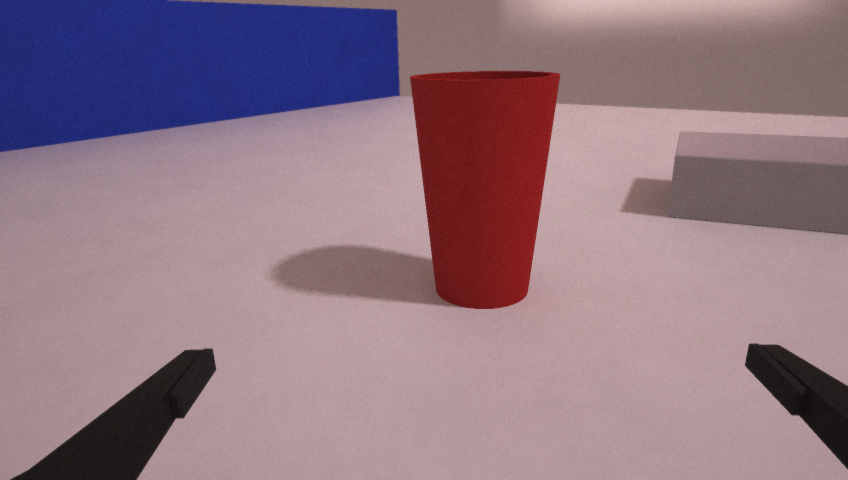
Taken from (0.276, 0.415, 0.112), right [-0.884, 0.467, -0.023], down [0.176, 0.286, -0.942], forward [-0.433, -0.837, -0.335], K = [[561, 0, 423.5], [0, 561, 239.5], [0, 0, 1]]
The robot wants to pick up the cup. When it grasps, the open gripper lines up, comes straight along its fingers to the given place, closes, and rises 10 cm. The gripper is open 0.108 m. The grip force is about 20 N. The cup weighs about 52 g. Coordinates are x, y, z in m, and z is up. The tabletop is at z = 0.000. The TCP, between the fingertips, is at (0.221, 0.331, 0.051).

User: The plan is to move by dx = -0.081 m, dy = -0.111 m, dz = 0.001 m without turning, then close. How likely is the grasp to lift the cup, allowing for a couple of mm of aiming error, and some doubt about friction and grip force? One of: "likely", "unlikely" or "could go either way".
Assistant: likely

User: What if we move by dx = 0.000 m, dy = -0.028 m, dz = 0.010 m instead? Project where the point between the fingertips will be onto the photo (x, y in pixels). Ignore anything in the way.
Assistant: (413, 267)

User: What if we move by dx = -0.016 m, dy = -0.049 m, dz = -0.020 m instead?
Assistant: (431, 324)

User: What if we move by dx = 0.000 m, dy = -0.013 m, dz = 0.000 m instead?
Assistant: (444, 328)

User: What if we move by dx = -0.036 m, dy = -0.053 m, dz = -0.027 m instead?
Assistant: (479, 323)

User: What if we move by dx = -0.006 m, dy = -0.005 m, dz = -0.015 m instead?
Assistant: (488, 395)

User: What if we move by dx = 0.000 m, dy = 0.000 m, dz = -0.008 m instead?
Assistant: (476, 391)

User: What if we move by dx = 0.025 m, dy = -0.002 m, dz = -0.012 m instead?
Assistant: (361, 437)
